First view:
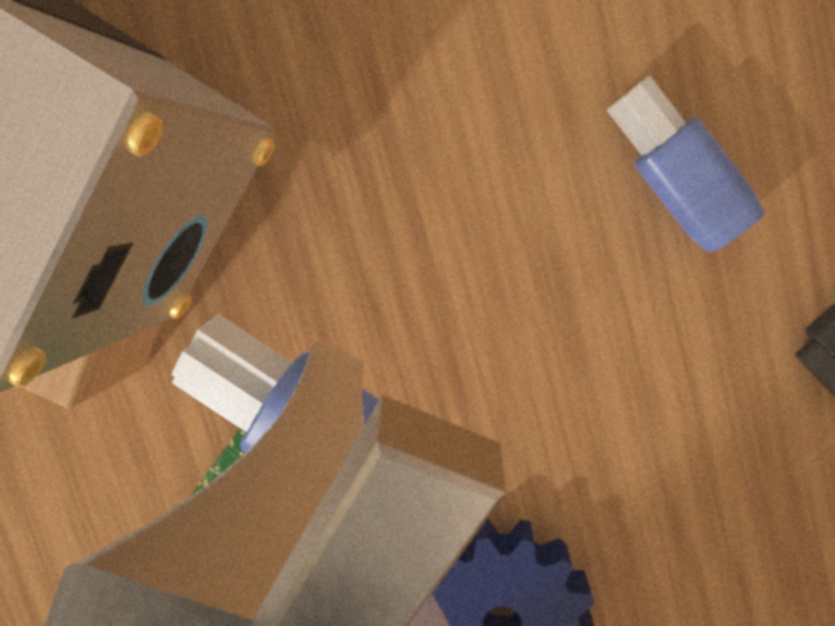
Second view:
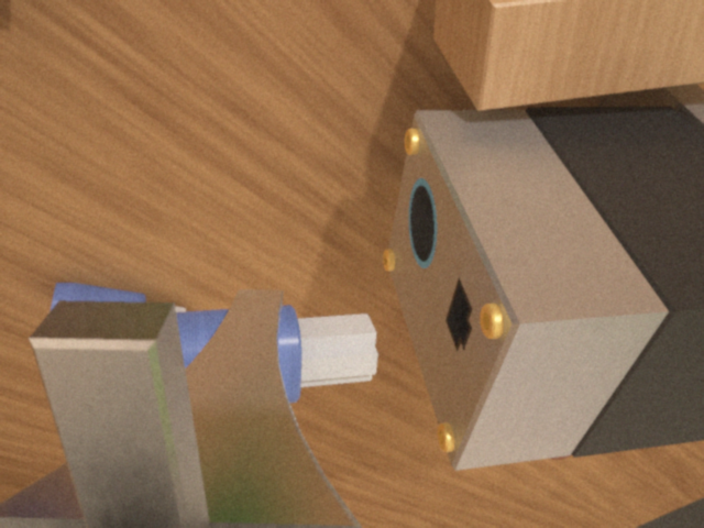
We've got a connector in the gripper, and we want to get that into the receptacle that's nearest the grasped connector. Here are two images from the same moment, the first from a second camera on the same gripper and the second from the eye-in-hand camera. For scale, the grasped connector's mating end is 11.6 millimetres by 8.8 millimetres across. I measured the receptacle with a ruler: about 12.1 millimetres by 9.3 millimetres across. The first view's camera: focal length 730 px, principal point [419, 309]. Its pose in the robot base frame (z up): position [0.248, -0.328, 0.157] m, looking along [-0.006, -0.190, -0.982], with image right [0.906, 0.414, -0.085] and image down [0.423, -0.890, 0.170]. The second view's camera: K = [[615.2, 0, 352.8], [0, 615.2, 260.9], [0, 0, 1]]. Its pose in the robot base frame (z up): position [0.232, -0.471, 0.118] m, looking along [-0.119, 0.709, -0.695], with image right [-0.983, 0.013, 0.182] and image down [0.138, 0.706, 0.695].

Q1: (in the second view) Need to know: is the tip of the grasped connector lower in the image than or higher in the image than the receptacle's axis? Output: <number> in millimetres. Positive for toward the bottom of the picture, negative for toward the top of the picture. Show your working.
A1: Tip at [370, 347], receptacle at [458, 315]
Gap along the axis ≈ 20.5 mm
Pushed straight in, it lands at [466, 338]
Its miss has a component of 24.2 px toward the bottom of the picture
Scale that way ≈ 4.79 px/mm
Offset = 24.2 / 4.79 = 5.1 mm
=> 5.1

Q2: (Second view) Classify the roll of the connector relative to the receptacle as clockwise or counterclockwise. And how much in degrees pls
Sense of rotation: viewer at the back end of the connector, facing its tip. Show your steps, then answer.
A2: Across its tip, its midline runs from [367, 370] to [372, 322]
Matched to the receptacle, that would run from [365, 364] to [374, 328]
So it's rolled about 16° counterclockwise
=> 16° counterclockwise

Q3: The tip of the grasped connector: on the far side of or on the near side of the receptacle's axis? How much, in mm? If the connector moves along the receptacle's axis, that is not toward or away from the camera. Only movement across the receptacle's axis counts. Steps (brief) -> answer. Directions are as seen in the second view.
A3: The second view: tip at [370, 347], receptacle at [458, 315]
The first view: tip at [194, 347], receptacle at [103, 279]
Let g be the gap along the axis, d the offset away from the second view's camera, and s the offset downward in the second view
s ≈ 5.1 mm
In the second view it looks 18.0 mm out along the axis: 0.93 g + 0.36 d - 0.01 s = 18.0
In the first view it looks 1.7 mm across the axis (down is positive): -0.96 d - 0.29 s = 1.7
Solving: g = 20.7 mm, d = -3.3 mm
=> 3.3 mm to the near side

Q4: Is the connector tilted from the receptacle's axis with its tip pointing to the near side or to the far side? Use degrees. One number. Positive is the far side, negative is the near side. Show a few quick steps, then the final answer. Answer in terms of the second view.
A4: If it were straight, the connector would be seen about 78° from end-on
It's seen about 75° from end-on
Its back end leans 78 - 75 = 3° to the near side, so its tip points to the far side
=> 3
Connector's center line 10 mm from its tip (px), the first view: [246, 381]
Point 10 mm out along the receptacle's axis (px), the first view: [154, 310]
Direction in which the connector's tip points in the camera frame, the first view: [-0.83, -0.55, 0.00]
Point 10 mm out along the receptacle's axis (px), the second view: [413, 318]
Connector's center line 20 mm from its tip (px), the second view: [270, 355]
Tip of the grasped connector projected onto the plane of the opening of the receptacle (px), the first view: [85, 281]
